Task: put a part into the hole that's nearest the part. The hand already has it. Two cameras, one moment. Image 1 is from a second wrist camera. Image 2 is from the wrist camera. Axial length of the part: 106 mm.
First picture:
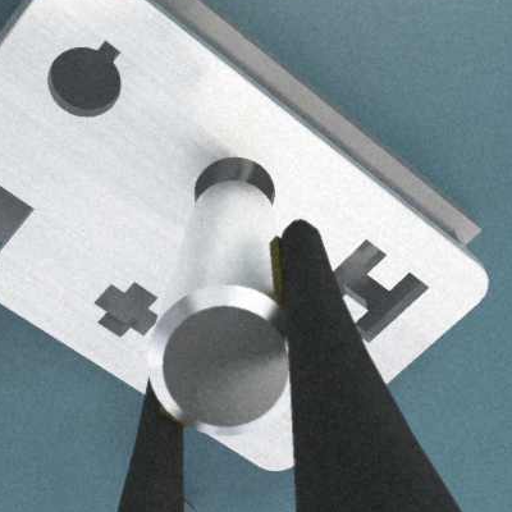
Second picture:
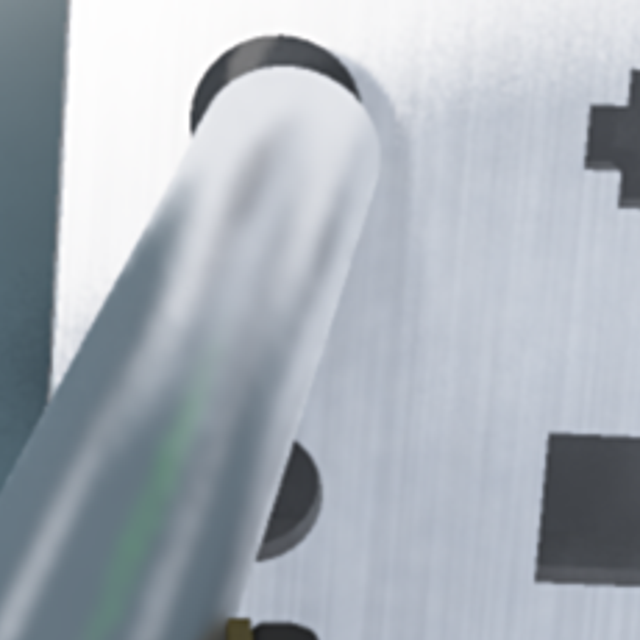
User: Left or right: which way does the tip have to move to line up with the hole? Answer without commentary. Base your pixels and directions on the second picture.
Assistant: left
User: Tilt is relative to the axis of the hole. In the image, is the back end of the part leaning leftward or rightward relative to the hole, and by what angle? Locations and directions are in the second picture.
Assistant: Leftward, 13.8°
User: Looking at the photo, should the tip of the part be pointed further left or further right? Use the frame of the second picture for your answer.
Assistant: It should be pointed further left.
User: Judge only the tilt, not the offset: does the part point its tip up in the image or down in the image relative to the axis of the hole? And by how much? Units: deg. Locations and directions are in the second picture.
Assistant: 11.8° up
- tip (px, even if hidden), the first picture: (233, 220)
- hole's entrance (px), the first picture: (234, 194)
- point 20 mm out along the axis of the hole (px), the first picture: (236, 233)
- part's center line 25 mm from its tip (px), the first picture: (232, 241)
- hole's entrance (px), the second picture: (276, 120)
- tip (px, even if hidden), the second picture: (292, 144)
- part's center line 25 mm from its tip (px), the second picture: (246, 251)
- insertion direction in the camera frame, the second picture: [-0.03, -0.18, 0.98]
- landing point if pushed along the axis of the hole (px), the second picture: (284, 120)
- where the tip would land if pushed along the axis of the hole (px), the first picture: (232, 197)
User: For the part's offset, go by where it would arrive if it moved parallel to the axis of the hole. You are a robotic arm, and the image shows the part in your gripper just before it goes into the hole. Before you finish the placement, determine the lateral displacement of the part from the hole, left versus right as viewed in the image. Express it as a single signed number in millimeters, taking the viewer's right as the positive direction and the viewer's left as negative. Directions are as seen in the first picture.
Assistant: -0.6 mm
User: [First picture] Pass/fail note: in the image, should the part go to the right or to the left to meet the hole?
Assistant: To the right
